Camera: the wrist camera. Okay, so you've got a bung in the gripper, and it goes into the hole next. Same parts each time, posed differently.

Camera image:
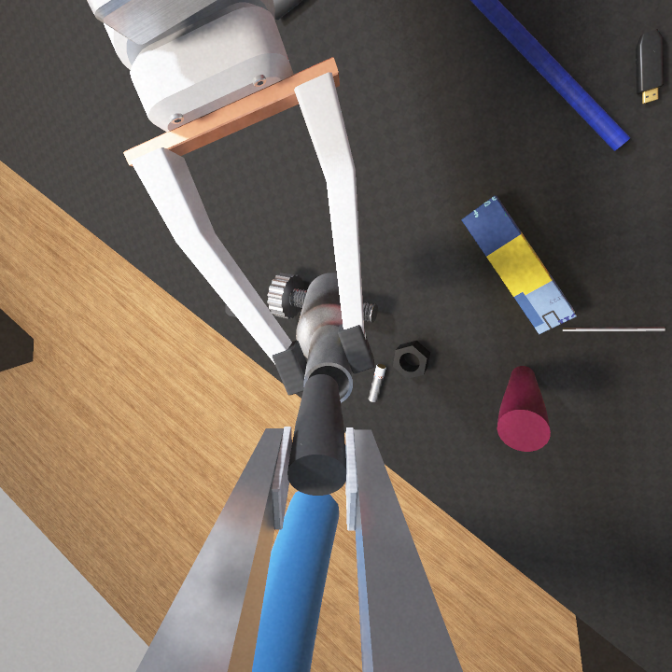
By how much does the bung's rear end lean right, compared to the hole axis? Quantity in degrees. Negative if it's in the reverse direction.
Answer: 1
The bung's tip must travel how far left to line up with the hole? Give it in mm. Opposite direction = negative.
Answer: -3
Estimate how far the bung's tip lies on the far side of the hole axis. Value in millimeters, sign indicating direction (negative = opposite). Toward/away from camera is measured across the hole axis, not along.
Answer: 0
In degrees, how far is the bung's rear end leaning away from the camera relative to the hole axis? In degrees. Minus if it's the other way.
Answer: 8
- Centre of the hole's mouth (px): [328, 384]

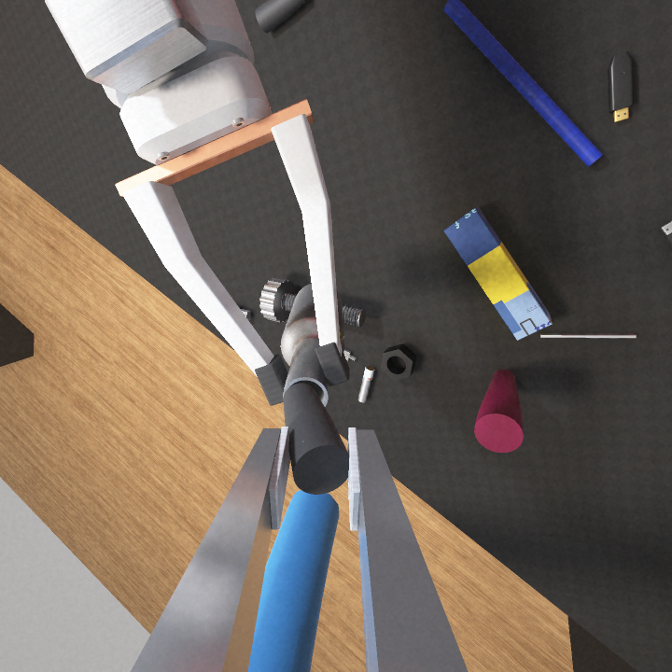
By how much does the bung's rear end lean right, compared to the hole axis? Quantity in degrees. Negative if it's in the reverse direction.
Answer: 14
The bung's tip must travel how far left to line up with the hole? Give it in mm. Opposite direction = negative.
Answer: -2
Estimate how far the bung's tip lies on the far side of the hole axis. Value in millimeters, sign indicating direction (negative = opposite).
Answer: -8
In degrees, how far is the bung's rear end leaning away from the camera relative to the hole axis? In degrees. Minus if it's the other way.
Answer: -4
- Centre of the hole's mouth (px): [305, 397]

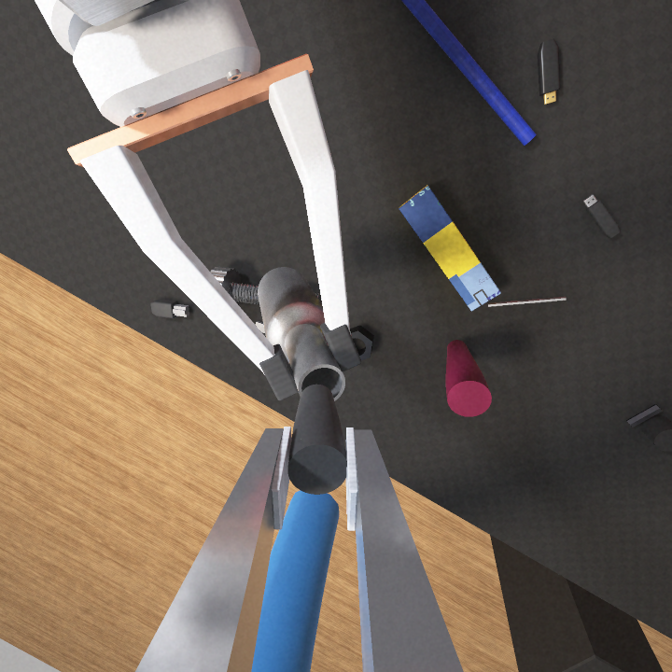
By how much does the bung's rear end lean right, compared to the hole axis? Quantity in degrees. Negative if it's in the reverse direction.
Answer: -9
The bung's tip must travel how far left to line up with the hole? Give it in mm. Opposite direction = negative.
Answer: -4
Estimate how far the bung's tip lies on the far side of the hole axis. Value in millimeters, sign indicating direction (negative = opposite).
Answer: 3
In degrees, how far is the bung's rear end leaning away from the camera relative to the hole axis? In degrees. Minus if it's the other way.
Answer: -8
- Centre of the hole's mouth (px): [322, 385]

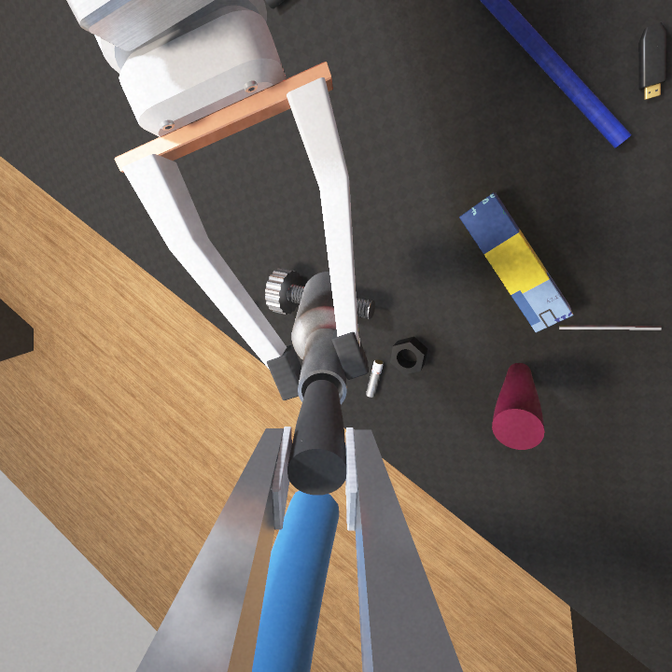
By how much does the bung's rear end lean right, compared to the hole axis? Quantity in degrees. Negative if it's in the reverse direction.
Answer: 0
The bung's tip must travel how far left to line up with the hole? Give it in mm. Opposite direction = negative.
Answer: 0
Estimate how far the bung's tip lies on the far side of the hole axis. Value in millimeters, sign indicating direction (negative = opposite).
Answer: 0
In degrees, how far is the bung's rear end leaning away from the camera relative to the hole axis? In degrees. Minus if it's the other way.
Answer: 0
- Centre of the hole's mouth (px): [322, 391]

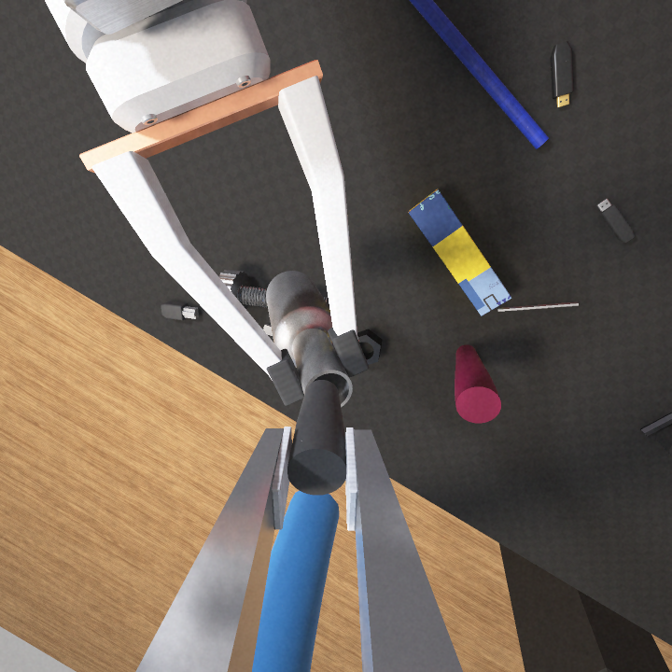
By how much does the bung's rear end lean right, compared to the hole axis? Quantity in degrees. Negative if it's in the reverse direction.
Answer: -12
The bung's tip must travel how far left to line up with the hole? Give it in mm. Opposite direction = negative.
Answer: -3
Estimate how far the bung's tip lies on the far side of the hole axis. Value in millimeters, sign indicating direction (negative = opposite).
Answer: -1
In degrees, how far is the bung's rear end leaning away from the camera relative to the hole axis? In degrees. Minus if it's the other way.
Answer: -4
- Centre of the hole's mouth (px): [328, 391]

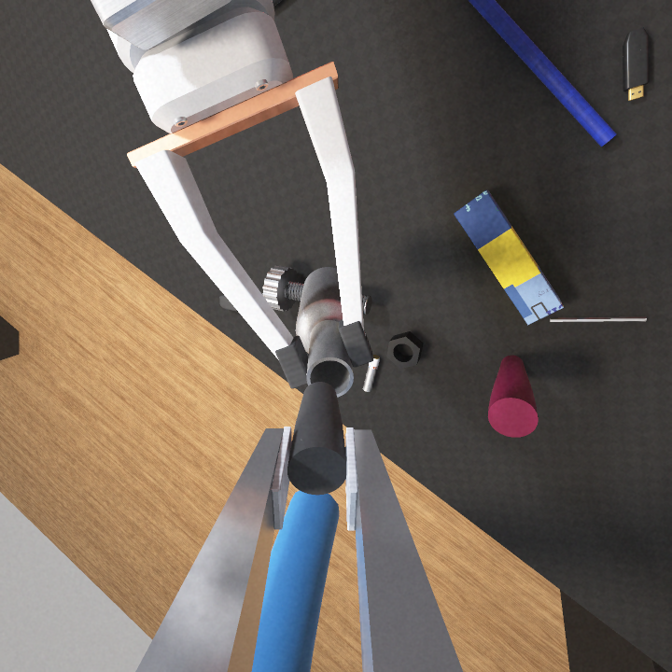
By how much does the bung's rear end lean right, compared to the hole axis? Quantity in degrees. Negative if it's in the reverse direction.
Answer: 0
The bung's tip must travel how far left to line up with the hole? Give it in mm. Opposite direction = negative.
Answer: -4
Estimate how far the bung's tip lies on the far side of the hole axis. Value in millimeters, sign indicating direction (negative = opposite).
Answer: 3
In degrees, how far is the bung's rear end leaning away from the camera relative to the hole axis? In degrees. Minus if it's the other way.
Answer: -2
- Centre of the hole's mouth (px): [330, 378]

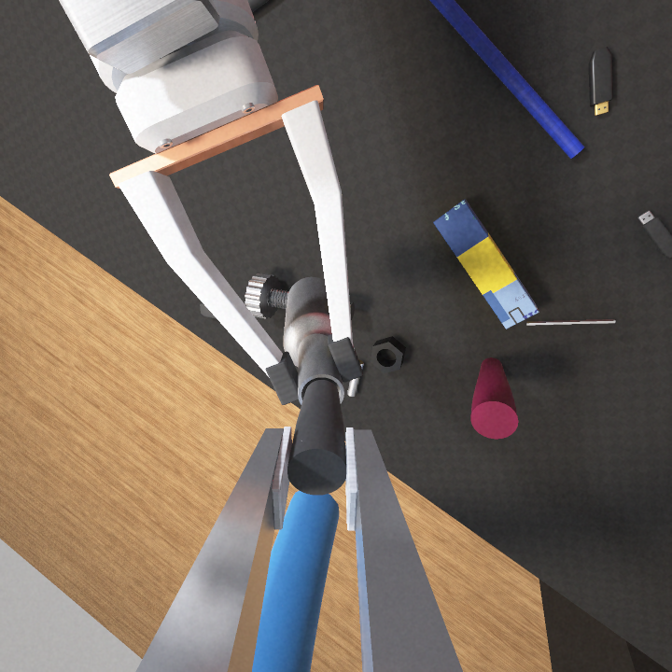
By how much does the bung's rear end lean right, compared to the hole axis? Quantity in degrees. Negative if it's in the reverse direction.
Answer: -5
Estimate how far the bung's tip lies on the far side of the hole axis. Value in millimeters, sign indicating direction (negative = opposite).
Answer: -6
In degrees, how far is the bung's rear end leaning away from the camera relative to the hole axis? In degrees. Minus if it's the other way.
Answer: 0
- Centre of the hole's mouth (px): [321, 394]

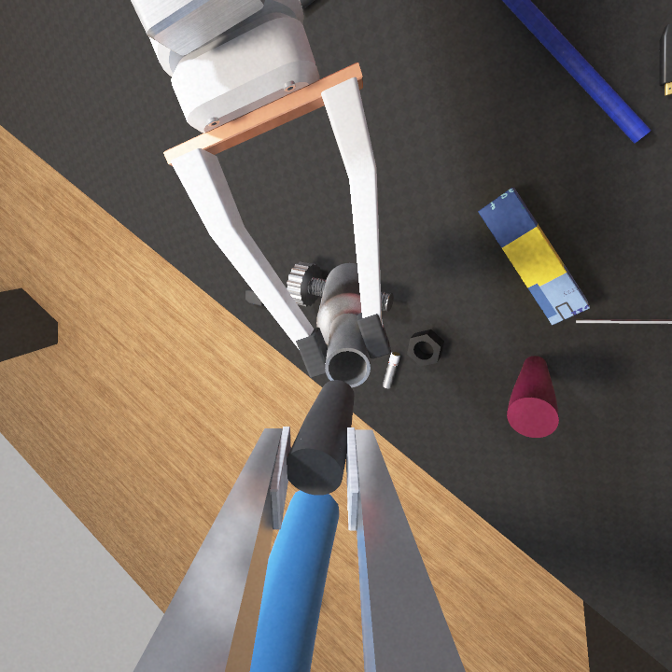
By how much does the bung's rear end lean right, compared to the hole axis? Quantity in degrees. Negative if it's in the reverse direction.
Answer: -8
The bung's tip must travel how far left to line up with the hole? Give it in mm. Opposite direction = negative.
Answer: -4
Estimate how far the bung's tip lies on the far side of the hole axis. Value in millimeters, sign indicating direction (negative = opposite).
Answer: 3
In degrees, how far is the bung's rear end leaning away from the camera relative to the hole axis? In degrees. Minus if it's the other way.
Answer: 1
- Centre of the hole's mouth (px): [347, 368]
